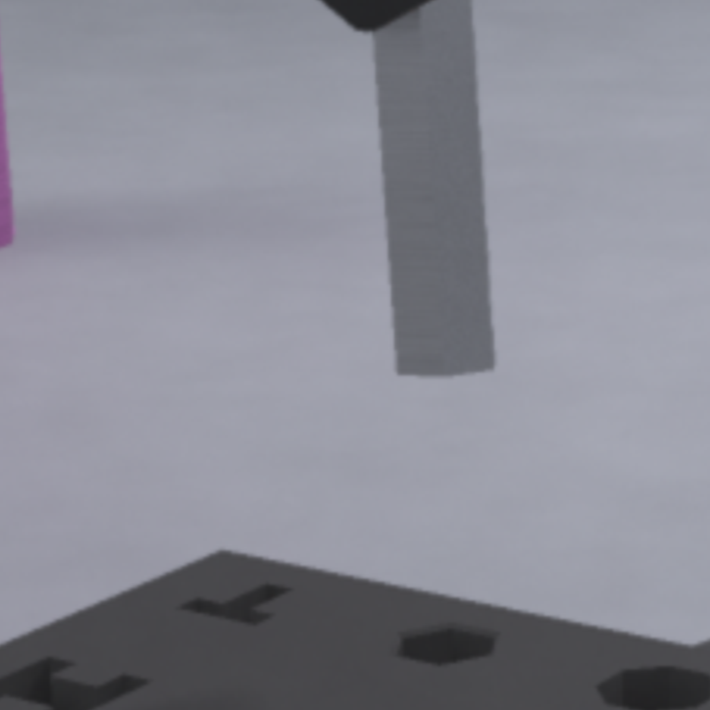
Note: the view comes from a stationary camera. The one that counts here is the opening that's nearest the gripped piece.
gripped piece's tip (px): [446, 367]
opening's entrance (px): [445, 643]
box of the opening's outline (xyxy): [395, 625, 495, 662]
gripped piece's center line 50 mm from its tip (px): [427, 81]
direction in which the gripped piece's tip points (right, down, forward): [0.02, 0.98, 0.21]
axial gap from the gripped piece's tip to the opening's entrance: 50.6 mm
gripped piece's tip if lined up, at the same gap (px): [436, 372]
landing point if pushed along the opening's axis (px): [455, 636]
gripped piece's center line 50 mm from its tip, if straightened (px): [437, 84]
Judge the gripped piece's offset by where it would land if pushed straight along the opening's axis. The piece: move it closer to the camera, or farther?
Closer
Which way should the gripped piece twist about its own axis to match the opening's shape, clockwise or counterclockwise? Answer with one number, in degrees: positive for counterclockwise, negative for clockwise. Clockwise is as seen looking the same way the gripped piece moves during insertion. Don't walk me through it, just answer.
-4
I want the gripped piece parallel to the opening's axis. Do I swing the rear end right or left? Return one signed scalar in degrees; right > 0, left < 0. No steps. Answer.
2
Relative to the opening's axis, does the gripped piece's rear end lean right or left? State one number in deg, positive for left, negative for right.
2
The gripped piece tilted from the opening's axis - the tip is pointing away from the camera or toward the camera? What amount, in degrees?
toward, 5°
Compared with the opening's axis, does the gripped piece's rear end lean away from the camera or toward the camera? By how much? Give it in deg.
away, 5°
